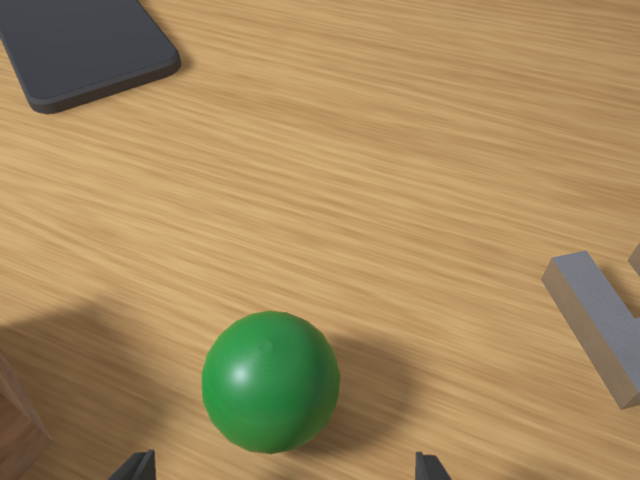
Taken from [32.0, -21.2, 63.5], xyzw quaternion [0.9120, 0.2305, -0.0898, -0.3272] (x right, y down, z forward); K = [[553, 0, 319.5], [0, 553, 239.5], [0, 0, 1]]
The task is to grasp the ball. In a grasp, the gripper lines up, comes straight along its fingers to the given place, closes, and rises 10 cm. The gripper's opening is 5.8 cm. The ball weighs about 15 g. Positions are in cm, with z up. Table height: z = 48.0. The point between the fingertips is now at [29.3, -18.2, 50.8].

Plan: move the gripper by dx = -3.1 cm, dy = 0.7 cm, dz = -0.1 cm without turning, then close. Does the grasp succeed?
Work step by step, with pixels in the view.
Open fingertips: [77, 382] and [308, 383]
Their height above the table: 2.6 cm
Way in: a finger hits the ball at [308, 400].
Answer: No.
